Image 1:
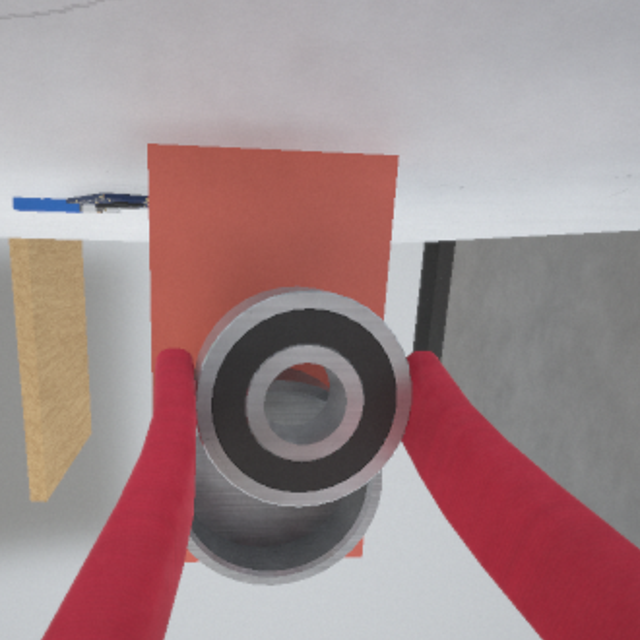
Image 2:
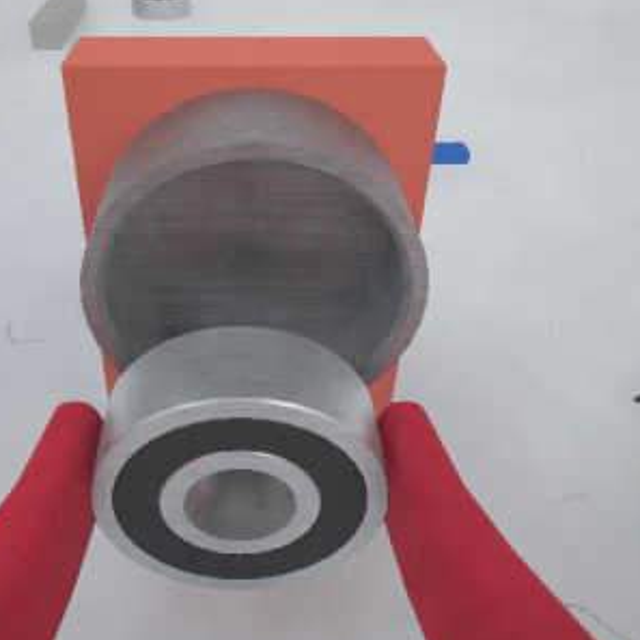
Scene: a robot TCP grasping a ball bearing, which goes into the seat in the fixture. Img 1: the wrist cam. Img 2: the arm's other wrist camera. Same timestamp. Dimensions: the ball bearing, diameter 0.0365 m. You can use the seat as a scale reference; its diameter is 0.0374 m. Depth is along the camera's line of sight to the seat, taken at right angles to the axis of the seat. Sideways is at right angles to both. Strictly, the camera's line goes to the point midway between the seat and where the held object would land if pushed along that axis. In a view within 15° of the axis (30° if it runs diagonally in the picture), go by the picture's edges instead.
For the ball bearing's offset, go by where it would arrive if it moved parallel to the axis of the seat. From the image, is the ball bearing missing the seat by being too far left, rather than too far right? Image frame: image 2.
Yes
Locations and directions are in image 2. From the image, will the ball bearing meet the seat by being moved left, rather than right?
No
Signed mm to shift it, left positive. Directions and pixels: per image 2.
-2.0 mm
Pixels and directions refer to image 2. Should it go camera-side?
Yes.
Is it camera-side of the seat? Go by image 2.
No.
